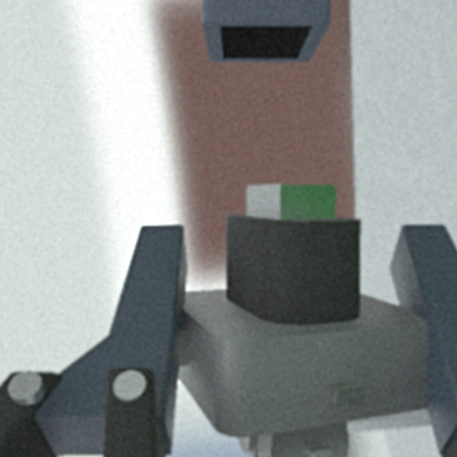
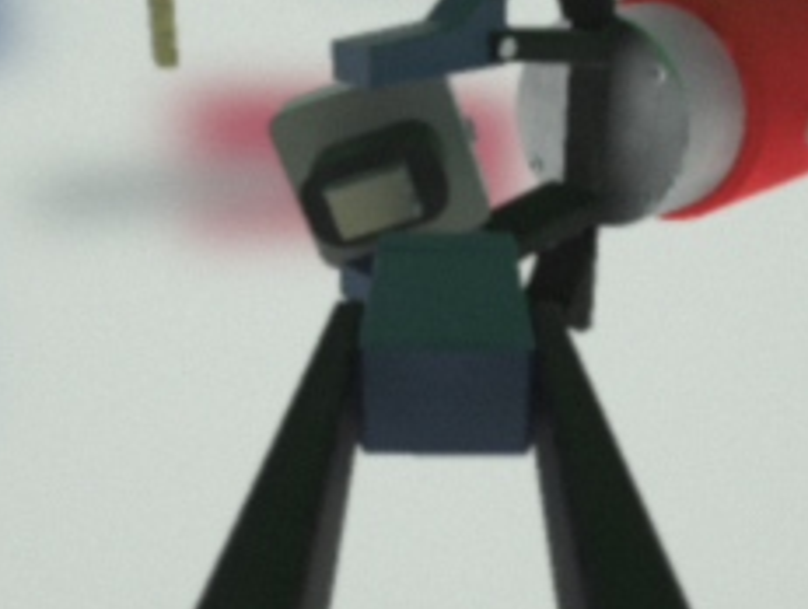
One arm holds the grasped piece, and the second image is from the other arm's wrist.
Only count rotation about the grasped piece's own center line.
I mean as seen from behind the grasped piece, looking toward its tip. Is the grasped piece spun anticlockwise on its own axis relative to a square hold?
no
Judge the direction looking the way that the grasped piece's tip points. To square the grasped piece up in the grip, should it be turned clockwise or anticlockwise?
anticlockwise
